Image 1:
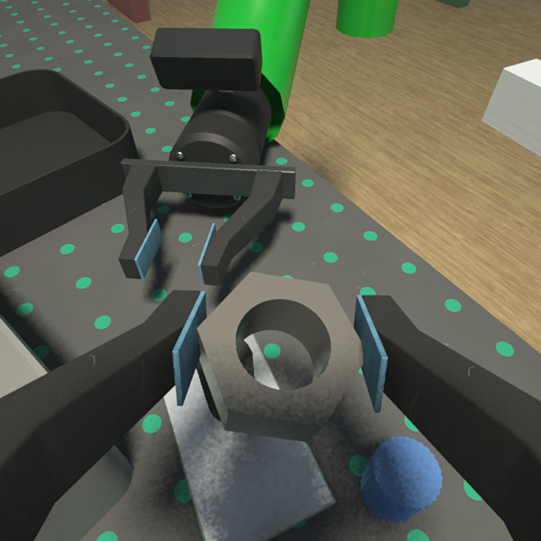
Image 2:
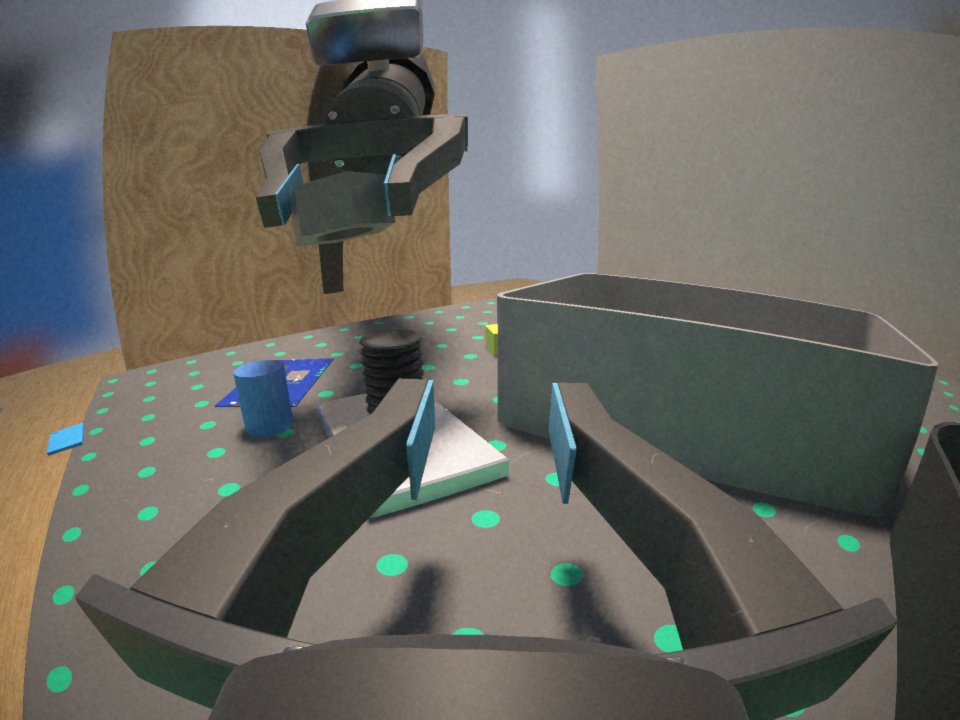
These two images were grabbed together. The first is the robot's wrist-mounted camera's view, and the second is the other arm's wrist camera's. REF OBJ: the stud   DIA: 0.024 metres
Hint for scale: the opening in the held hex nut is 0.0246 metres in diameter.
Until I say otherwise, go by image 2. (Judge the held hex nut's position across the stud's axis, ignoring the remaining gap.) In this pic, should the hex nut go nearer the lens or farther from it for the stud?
Nearer

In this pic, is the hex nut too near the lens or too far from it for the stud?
Too far

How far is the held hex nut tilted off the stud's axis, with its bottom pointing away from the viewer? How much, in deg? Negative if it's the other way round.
-9

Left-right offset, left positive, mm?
15.6 mm

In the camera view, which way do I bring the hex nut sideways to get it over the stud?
To the right

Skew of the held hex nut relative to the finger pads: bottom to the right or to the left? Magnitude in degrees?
right, 8 deg

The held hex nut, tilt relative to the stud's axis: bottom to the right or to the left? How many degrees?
right, 7 deg

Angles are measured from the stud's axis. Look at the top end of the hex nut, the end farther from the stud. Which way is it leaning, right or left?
Left
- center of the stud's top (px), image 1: (223, 357)
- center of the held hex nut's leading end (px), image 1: (272, 368)
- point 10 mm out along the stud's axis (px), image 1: (221, 345)
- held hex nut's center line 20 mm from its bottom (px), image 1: (283, 342)
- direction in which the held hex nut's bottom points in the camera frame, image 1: [-0.13, 0.53, 0.84]
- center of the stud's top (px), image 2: (390, 336)
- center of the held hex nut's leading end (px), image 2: (344, 234)
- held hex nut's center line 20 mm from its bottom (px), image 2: (337, 188)
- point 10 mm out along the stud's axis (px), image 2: (388, 309)
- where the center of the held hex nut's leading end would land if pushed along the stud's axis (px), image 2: (350, 324)
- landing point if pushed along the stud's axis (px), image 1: (272, 415)
